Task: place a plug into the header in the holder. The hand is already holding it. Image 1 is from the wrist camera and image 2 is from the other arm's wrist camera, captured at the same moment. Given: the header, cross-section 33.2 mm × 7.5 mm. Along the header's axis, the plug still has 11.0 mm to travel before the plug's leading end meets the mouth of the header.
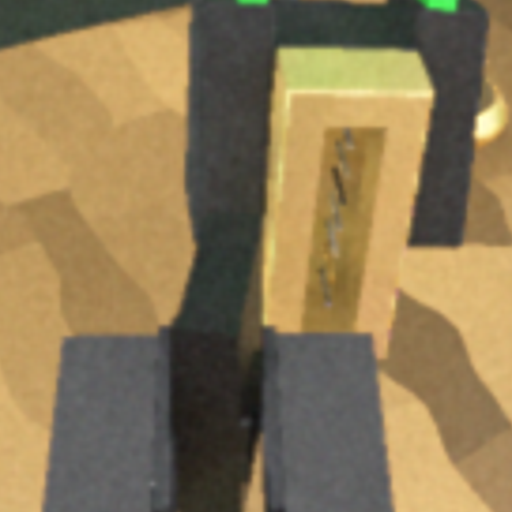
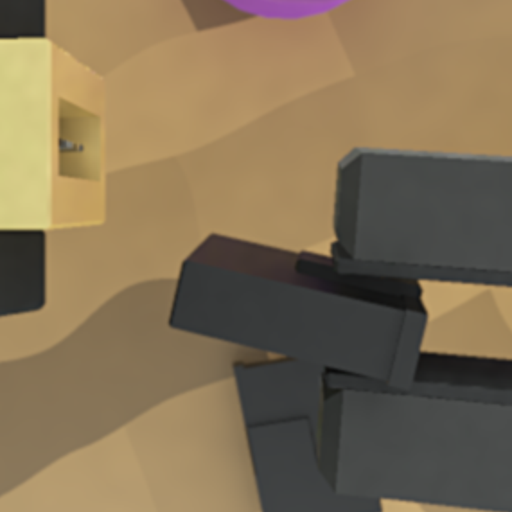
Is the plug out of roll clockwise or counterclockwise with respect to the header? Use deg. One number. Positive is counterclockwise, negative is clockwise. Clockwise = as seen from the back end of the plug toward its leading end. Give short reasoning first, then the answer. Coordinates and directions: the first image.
Across its leading end, its midline runs from (209, 318) to (264, 322)
Matched to the header, that would run from (209, 316) to (263, 324)
So it's rolled about 4° counterclockwise
So: 4

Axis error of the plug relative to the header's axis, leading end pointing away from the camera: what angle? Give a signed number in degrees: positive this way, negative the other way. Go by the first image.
4

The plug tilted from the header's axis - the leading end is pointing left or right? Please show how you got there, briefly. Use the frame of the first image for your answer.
Leading end at (236, 320)
20 mm back along its center line: (211, 433)
If it were straight, that would be at (251, 438)
The difference has a component of 38.5 px left
At about 9.06 px/mm, that's 38.5 / 9.06 = 4.2 mm
Its back end leans asin(4.2 / 20) = 12° that way, so its leading end points right
So: right

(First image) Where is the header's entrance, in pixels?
(341, 236)

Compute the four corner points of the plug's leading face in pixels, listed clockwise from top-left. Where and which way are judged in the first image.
(206, 208), (265, 213), (262, 419), (211, 415)

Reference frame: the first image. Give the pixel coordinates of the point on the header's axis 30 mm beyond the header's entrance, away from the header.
(378, 402)

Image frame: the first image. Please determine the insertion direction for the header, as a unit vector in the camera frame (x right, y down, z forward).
[-0.08, -0.72, 0.68]

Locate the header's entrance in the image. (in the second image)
(81, 143)

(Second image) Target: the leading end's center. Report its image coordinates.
(190, 275)

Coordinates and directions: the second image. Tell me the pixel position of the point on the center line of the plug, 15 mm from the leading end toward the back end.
(333, 308)

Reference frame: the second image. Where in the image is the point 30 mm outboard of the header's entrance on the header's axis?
(380, 140)

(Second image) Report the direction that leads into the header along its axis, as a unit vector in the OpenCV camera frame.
[-0.97, 0.00, 0.23]

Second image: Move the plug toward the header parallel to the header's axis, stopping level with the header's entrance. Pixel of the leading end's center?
(86, 273)

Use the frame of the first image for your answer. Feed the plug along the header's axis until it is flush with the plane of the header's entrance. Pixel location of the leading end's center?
(229, 263)
